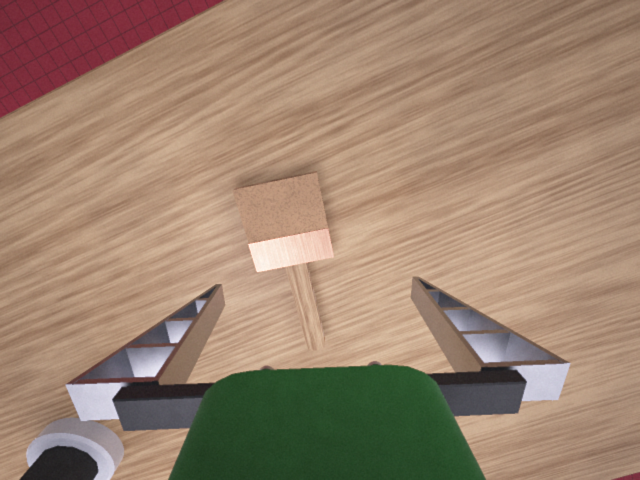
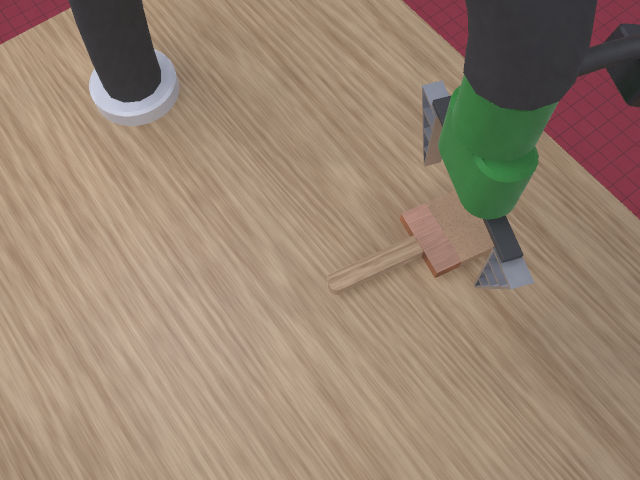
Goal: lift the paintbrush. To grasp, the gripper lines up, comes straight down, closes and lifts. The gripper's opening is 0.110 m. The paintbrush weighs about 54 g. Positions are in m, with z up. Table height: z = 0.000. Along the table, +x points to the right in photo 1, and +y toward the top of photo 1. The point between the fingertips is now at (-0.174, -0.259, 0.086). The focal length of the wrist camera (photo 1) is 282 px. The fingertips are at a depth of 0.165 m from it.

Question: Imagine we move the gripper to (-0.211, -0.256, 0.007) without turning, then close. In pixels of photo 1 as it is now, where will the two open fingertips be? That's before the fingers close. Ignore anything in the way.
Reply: (206, 243) and (337, 238)

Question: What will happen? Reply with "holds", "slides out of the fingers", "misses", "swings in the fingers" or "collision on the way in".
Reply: holds
